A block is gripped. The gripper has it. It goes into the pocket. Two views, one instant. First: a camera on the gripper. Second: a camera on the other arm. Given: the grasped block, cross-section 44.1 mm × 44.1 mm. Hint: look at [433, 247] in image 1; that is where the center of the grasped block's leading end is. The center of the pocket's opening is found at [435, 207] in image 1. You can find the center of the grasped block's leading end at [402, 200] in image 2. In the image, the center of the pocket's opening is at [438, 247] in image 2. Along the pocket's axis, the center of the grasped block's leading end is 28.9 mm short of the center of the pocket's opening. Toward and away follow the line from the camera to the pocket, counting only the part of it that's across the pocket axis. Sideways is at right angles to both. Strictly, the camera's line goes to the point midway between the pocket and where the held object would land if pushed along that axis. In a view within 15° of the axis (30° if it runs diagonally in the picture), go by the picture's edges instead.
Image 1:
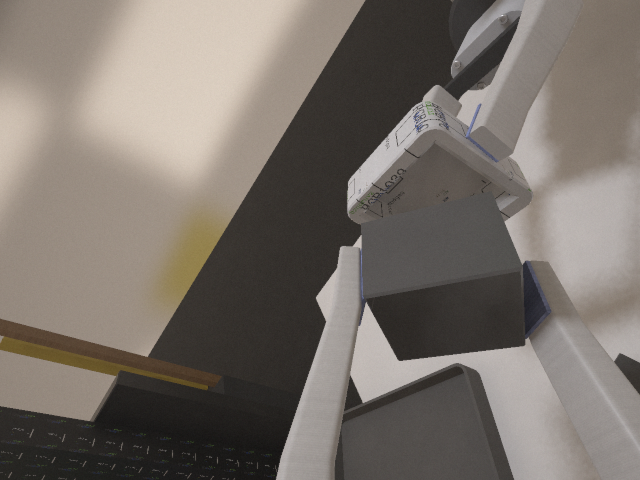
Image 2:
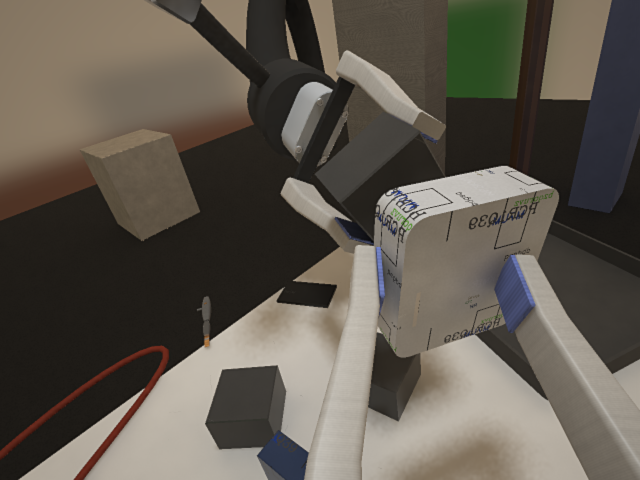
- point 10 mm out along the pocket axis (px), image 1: [439, 222]
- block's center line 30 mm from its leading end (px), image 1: [447, 315]
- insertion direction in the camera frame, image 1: [0.06, -0.72, 0.69]
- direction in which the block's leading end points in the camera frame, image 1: [0.06, -0.72, 0.69]
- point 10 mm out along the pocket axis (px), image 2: [424, 234]
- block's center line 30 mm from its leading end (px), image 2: [373, 175]
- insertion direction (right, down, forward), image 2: [0.33, 0.52, -0.79]
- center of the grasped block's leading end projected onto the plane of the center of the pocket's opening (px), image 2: [440, 231]
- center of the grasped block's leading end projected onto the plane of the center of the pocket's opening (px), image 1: [423, 199]
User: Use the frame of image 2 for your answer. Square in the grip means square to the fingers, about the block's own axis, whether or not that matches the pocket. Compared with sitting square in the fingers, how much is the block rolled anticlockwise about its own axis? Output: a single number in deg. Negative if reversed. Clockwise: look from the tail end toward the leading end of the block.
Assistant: 25
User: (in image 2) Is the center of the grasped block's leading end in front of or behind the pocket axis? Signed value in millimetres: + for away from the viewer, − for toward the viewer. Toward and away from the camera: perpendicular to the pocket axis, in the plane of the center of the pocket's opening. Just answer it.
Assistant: -5.6
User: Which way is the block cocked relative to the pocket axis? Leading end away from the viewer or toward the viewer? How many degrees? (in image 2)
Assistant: 0°
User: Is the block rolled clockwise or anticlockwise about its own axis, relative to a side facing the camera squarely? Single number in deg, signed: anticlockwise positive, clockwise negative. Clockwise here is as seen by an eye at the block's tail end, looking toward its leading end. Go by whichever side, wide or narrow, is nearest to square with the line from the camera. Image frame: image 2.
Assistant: 10
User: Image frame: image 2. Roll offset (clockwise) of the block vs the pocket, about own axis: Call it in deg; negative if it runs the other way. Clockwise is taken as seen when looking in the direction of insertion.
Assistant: 35
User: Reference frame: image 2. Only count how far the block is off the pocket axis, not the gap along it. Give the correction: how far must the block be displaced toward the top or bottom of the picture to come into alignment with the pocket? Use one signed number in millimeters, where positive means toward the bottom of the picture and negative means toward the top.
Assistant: +4.9 mm
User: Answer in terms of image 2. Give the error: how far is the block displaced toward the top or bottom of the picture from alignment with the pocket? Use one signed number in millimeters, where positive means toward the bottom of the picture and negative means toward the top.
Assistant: -4.9 mm
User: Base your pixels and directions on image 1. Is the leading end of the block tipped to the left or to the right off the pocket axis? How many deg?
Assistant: 0°
